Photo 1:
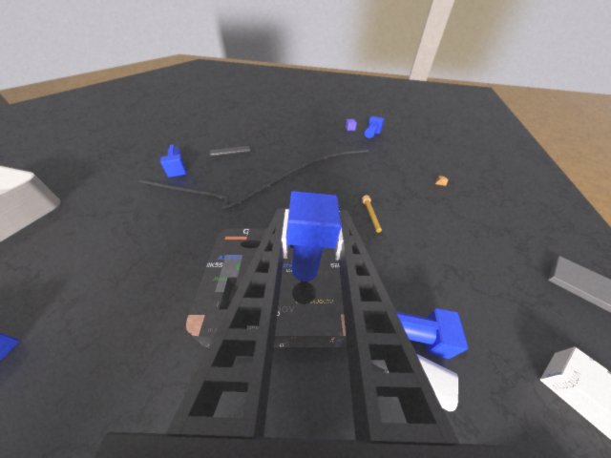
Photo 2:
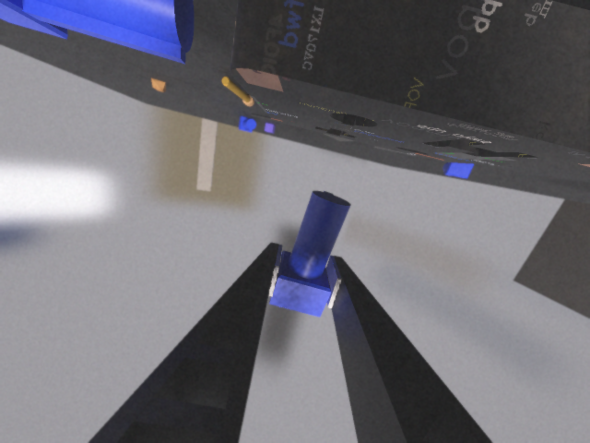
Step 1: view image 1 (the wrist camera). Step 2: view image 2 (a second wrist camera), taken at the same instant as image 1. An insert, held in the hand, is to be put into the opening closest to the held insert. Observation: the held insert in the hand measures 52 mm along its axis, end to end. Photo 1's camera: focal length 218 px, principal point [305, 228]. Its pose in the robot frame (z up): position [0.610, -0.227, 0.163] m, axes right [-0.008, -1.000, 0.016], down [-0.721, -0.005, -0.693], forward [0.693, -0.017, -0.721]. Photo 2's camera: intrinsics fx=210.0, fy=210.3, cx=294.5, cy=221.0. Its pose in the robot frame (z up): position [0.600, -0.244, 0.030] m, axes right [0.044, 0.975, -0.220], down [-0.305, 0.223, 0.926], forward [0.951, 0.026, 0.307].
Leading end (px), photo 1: [304, 270]
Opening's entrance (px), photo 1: [304, 292]
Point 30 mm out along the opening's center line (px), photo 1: [304, 269]
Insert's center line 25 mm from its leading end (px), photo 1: [308, 244]
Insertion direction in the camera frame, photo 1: [-0.02, 0.69, 0.72]
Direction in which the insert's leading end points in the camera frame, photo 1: [-0.10, 0.71, 0.69]
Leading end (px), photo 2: [331, 197]
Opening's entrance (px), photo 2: [353, 120]
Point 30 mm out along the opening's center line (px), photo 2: [331, 197]
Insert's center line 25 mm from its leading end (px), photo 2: [312, 248]
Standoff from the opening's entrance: 30.0 mm
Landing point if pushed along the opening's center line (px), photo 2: [353, 120]
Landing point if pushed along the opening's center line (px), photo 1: [304, 292]
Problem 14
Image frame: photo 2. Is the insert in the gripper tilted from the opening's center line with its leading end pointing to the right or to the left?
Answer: Right
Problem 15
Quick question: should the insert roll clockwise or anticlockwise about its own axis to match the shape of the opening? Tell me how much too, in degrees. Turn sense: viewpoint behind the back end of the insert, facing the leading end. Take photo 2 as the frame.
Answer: 2° anticlockwise
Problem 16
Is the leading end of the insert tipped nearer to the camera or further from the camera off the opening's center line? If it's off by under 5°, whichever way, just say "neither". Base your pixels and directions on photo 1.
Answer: neither
